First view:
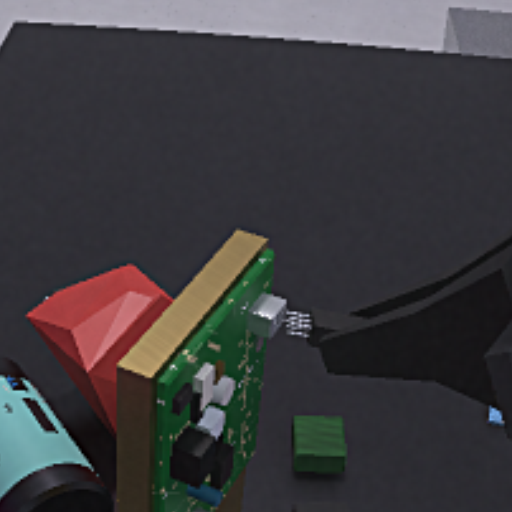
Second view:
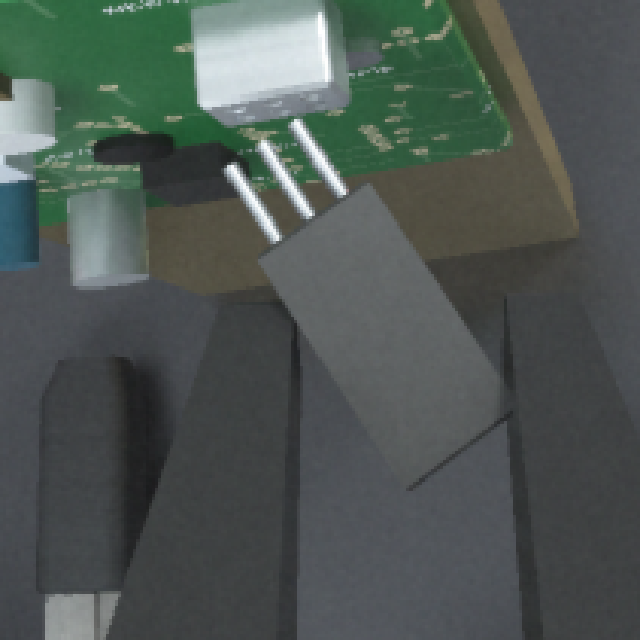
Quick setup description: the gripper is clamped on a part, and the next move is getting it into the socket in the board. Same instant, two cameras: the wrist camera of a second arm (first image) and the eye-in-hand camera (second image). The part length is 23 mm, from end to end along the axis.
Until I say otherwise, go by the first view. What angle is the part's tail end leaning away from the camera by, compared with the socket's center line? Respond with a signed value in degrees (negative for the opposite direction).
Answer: 27

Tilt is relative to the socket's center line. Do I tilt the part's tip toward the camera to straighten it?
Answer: No.

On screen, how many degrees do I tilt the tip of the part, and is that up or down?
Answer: 8°, up

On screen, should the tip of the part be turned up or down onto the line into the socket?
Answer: up

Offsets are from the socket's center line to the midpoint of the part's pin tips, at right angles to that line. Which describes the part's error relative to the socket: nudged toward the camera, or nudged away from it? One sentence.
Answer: It's nudged toward the camera.

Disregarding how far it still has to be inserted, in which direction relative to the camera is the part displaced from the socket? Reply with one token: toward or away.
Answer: toward

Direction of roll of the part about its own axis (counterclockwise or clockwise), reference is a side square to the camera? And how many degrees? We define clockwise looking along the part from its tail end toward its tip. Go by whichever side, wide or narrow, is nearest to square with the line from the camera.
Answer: Hard to tell from this view: somewhere between 19° counterclockwise and 67° counterclockwise. I'd look again from closer, or from another side.

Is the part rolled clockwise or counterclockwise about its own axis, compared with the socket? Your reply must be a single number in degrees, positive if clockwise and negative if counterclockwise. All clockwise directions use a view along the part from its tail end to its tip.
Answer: 10

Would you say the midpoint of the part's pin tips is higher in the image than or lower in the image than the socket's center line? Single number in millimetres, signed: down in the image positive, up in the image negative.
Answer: 0
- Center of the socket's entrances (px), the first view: [279, 319]
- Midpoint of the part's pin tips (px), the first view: [287, 322]
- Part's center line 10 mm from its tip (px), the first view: [325, 329]
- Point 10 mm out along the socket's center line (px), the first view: [315, 332]
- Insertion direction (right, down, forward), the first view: [-0.86, -0.28, 0.42]
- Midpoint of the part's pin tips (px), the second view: [263, 145]
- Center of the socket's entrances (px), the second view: [276, 107]
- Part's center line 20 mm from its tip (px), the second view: [435, 408]
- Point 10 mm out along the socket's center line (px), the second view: [291, 258]
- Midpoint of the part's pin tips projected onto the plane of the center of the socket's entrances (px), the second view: [259, 107]
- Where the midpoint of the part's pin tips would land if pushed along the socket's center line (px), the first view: [277, 319]

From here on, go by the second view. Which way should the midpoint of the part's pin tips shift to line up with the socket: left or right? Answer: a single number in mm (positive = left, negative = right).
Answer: -1
